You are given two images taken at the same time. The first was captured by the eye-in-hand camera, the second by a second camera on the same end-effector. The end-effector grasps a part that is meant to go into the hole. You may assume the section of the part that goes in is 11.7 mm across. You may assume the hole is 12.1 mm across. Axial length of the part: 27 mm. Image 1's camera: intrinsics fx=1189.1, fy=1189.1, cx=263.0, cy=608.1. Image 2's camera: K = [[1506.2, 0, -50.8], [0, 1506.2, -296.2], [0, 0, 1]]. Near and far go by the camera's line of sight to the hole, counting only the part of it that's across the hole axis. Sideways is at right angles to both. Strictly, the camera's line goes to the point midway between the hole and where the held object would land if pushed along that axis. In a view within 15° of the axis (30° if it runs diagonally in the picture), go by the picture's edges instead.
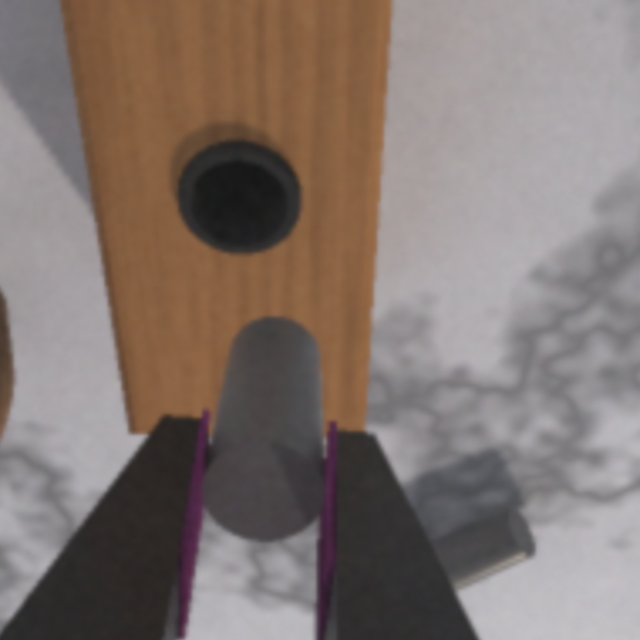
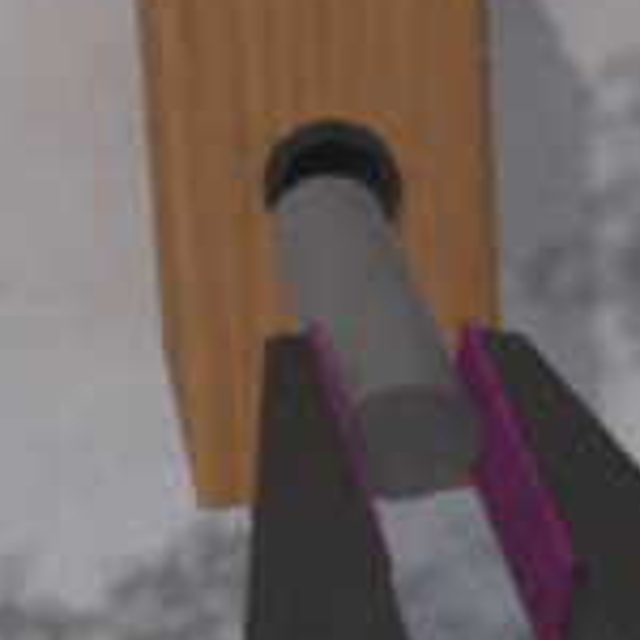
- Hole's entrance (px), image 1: (239, 204)
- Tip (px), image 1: (274, 357)
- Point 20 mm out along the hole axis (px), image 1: (228, 311)
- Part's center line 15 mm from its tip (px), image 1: (268, 428)
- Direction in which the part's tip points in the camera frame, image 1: [0.05, -0.67, 0.74]
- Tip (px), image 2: (325, 220)
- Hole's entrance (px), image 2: (333, 191)
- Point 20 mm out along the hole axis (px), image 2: (383, 288)
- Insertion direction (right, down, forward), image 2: [0.01, -0.16, 0.99]
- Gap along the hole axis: 19.3 mm
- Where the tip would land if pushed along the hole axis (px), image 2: (284, 134)
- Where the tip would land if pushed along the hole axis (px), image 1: (281, 254)
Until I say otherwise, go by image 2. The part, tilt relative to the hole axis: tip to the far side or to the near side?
Near side
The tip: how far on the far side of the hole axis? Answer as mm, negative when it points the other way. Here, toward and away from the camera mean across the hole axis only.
-8.6
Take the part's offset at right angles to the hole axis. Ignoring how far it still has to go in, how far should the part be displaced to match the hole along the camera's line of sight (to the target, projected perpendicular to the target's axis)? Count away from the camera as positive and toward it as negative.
+8.6 mm
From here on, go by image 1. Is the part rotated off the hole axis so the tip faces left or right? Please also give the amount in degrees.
Right, 1°
